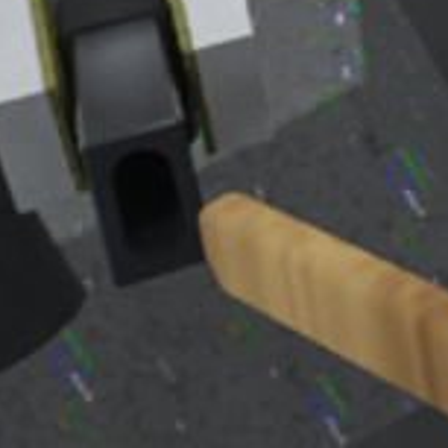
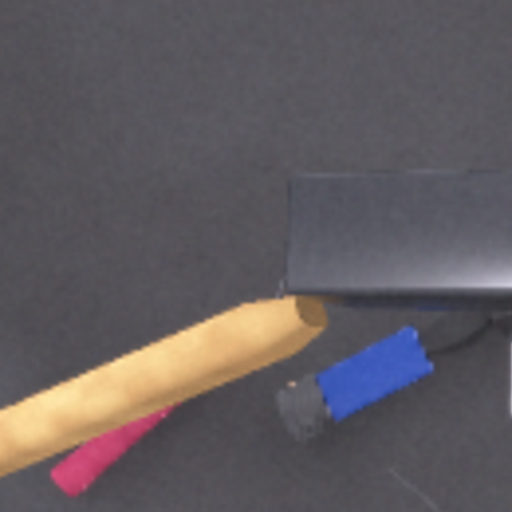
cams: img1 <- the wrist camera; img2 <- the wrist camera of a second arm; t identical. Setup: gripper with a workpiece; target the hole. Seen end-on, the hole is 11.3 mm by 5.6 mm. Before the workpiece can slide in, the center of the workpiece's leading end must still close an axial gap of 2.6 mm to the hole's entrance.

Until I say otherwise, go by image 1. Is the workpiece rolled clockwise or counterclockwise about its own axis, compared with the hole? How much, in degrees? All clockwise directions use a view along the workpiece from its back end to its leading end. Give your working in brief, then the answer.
Across its leading end, its midline runs from (202, 239) to (228, 227)
Matched to the hole, that would run from (203, 239) to (228, 227)
So it's rolled about 2° clockwise
Answer: 2 degrees clockwise
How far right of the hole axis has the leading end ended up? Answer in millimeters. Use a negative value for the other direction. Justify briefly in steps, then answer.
Leading end at (215, 233), hole at (148, 204)
Gap along the axis ≈ 2.6 mm
Pushed straight in, it lands at (213, 223)
Its miss has a component of 59.3 px right
Scale that way ≈ 11.26 px/mm
Offset = 59.3 / 11.26 = 5.3 mm
Answer: 5.3
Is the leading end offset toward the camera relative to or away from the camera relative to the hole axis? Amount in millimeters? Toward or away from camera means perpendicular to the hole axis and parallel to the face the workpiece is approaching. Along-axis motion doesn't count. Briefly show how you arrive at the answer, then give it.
Image 1: leading end at (215, 233), hole at (148, 204)
Image 2: leading end at (311, 311), hole at (323, 244)
Let g be the gap along the axis, d the offset away from image 1's camera, and s the offset to the right in image 1
s ≈ 5.3 mm
In image 1 it looks 4.2 mm out along the axis: 0.36 g + 0.93 d - 0.03 s = 4.2
In image 2 it looks 1.0 mm out along the axis: 0.92 g - 0.4 d + 0.03 s = 1.0
Solving: g = 2.5 mm, d = 3.7 mm
Answer: 3.7 mm away
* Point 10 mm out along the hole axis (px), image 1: (155, 244)
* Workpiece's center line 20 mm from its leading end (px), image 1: (323, 288)
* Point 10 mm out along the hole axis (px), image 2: (213, 245)
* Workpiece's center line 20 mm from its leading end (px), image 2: (117, 394)
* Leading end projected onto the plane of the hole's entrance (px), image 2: (339, 312)
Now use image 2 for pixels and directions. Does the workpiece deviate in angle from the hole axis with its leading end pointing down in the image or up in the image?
Up
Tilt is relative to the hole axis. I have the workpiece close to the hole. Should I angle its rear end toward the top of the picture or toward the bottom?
Top
